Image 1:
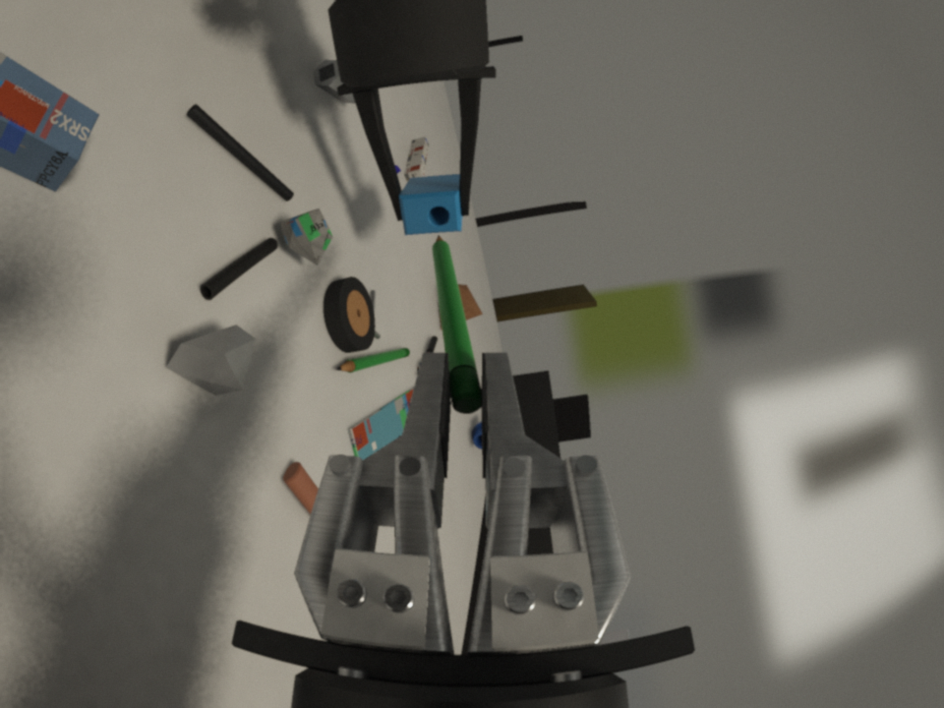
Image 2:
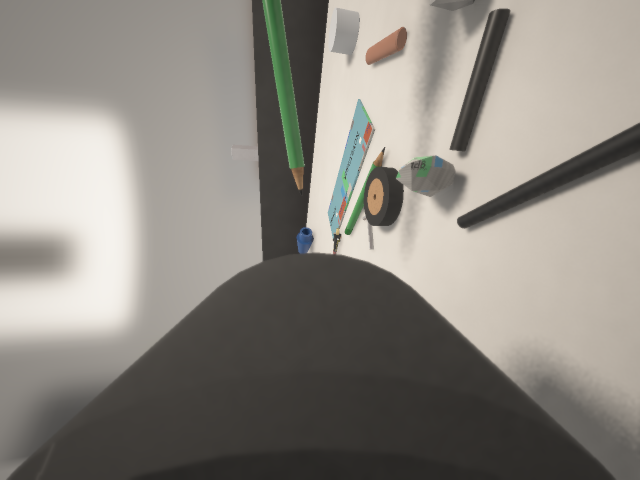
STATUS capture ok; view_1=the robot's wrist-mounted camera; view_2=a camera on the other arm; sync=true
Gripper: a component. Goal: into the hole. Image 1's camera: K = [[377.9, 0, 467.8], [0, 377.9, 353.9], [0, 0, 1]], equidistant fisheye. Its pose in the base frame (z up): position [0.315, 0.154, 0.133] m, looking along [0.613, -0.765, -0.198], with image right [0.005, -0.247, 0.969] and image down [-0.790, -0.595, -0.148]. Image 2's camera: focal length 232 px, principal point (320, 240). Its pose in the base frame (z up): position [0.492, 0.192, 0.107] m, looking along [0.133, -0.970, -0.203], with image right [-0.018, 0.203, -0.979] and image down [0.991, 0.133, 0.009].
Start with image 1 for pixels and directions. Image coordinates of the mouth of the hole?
(438, 216)
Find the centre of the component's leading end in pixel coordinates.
(438, 235)
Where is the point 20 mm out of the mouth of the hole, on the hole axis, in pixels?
(436, 227)
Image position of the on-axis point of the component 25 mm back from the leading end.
(441, 255)
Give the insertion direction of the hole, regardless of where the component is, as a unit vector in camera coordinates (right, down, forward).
[0.01, -0.64, 0.76]
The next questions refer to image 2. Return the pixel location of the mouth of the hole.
(308, 260)
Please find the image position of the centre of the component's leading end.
(301, 196)
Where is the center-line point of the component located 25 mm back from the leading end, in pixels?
(295, 153)
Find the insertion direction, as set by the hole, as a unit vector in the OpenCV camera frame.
[-0.01, 0.94, 0.34]
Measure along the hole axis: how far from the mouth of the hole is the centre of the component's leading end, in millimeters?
45.3 mm
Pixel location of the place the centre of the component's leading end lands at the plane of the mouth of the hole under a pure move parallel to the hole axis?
(302, 262)
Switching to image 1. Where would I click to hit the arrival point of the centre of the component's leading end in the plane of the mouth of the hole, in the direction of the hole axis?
(444, 209)
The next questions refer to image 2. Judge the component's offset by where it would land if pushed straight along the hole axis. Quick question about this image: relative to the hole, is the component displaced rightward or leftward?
It's displaced leftward.
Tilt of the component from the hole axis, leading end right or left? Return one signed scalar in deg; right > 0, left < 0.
+8
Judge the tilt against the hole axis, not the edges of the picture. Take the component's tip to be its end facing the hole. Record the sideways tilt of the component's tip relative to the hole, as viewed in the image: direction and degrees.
Right, 8°
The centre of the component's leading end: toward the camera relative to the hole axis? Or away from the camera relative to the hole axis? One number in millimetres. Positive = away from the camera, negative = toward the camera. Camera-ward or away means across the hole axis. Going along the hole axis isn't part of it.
-4.0
